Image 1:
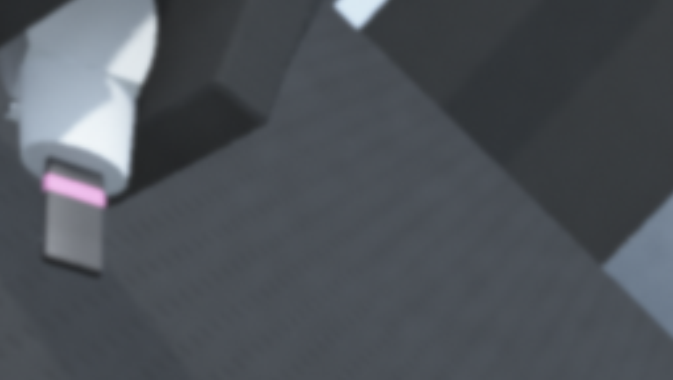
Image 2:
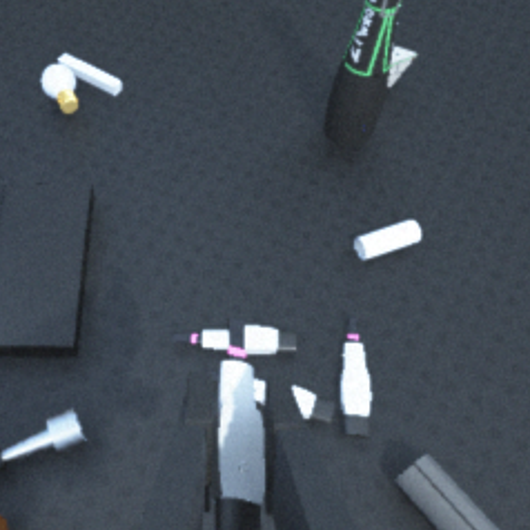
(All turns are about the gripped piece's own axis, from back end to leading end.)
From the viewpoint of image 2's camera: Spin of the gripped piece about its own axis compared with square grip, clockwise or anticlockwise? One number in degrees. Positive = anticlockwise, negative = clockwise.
-20.2
